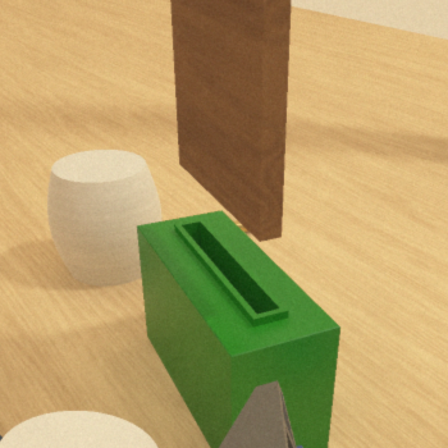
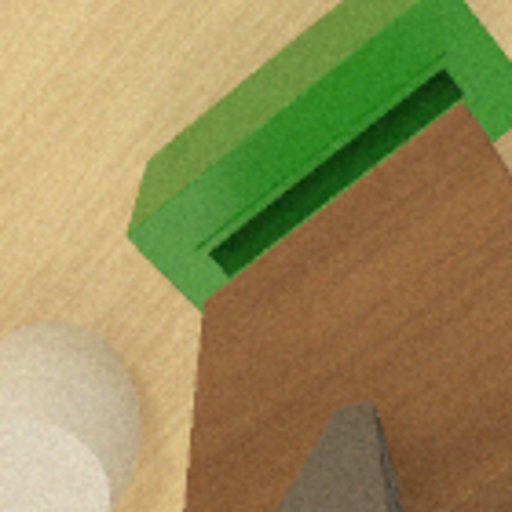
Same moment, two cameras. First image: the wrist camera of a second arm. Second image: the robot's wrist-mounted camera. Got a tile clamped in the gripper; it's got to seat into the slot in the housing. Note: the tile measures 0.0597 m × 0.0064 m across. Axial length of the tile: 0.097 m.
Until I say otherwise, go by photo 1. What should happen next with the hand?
It's lined up and straight, so guide it straight in.
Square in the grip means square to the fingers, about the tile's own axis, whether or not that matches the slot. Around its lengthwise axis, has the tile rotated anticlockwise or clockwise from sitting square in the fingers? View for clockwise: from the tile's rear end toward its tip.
Anticlockwise
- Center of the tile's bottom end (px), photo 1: [224, 197]
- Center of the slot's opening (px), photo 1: [225, 262]
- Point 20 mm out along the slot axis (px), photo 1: [224, 202]
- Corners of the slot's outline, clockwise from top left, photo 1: [181, 225], [200, 221], [280, 308], [256, 314]
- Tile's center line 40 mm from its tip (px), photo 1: [222, 51]
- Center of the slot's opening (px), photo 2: [333, 175]
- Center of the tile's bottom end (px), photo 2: [339, 216]
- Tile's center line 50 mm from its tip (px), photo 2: [363, 350]
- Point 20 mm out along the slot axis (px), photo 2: [340, 212]
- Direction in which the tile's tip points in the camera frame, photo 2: [-0.06, -0.41, 0.91]
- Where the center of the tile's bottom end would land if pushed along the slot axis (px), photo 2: [332, 175]
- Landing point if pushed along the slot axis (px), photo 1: [225, 262]
